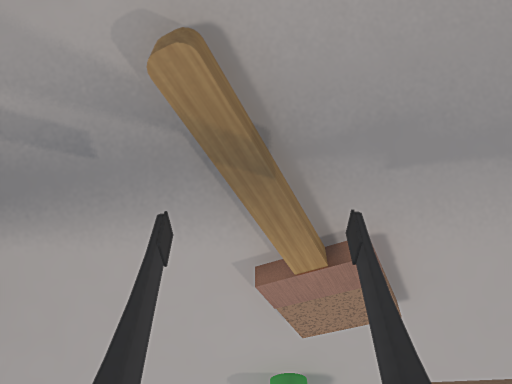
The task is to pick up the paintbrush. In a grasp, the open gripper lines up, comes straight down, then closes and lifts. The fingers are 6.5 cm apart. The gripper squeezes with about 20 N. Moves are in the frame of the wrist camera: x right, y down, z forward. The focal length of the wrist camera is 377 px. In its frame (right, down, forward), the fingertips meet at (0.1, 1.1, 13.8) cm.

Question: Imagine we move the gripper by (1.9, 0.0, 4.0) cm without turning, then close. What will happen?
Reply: It's held firmly, and lifts cleanly.

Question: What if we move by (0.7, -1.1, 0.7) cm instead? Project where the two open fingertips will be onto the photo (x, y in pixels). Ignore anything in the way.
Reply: (193, 193) and (361, 191)
